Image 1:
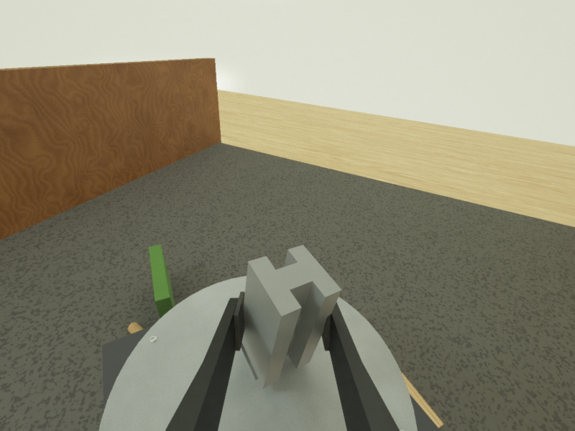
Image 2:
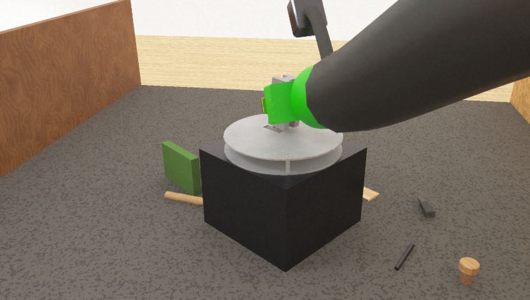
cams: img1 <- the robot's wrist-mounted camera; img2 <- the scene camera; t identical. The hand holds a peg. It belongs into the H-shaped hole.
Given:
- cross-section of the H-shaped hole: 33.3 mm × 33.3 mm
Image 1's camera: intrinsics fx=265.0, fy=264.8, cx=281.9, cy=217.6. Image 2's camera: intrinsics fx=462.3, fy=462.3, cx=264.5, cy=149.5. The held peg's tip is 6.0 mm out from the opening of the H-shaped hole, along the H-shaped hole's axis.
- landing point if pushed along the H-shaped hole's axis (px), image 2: [283, 128]
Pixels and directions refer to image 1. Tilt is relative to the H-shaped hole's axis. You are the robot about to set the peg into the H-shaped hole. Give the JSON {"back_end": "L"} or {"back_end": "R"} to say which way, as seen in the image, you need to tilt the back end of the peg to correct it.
{"back_end": "L"}
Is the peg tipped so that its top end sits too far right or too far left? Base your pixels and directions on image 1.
right
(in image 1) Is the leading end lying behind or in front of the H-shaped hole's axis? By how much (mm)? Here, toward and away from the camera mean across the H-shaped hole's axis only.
in front, 8 mm
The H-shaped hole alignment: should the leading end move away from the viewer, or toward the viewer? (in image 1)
away
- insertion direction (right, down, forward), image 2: [0.01, 0.91, 0.42]
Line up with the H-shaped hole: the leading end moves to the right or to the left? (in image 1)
left
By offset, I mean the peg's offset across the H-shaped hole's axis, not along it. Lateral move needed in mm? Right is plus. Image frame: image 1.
-4 mm
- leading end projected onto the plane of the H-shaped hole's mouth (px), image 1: [273, 355]
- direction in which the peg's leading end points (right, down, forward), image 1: [-0.15, 0.79, 0.59]
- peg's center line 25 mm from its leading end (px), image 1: [280, 327]
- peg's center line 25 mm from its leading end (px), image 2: [285, 108]
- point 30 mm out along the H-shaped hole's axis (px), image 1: [269, 314]
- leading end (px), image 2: [283, 124]
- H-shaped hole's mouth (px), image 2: [278, 126]
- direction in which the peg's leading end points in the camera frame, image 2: [-0.09, 0.90, 0.42]
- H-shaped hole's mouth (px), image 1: [268, 342]
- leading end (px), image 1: [274, 350]
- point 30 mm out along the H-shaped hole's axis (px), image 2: [279, 107]
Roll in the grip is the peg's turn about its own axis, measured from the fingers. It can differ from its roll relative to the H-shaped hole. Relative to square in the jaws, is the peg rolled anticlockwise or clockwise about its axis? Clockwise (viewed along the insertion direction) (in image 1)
anticlockwise
